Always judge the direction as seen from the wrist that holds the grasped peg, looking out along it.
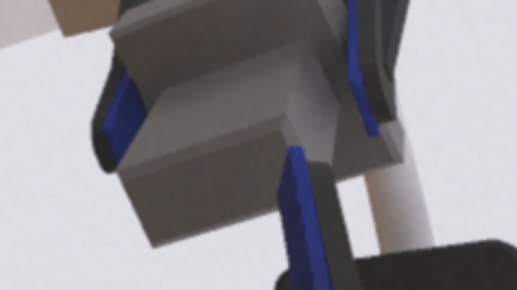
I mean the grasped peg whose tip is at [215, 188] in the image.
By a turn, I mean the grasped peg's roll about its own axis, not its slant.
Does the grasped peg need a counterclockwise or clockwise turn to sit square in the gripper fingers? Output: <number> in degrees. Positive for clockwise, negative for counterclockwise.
-8
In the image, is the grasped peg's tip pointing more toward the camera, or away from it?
toward
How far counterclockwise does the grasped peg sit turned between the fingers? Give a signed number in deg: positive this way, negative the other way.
-8
